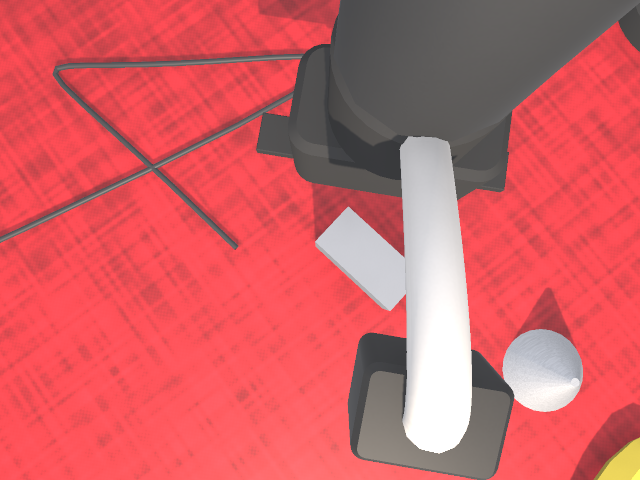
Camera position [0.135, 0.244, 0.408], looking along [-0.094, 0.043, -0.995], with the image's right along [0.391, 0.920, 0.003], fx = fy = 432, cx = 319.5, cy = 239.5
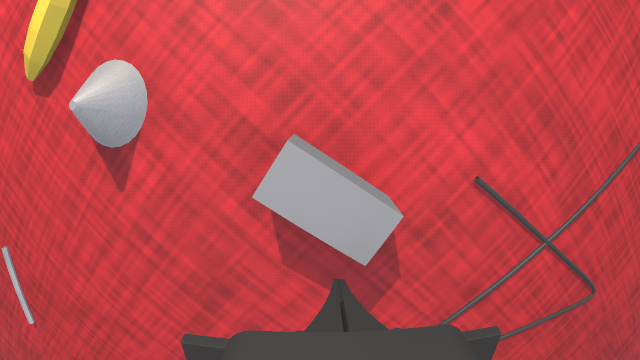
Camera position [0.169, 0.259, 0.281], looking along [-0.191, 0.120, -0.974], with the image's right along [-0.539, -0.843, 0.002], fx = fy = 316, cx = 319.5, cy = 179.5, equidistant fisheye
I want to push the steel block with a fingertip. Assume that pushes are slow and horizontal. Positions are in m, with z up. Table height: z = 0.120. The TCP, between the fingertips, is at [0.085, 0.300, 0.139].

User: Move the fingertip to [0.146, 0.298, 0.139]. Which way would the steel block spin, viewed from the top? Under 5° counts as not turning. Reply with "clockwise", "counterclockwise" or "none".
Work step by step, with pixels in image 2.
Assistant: The push goes from [338, 291] to [275, 196].
In image 2, it goes mostly up.
The center of mass is at [327, 196].
The push's line passes left of the center of mass.
Pushing up, left of the center of mass, turns it clockwise.
Answer: clockwise

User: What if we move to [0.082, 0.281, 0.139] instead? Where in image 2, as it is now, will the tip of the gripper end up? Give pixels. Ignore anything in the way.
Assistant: [373, 277]

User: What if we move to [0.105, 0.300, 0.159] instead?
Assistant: [317, 284]

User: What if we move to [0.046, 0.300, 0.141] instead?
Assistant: [373, 338]
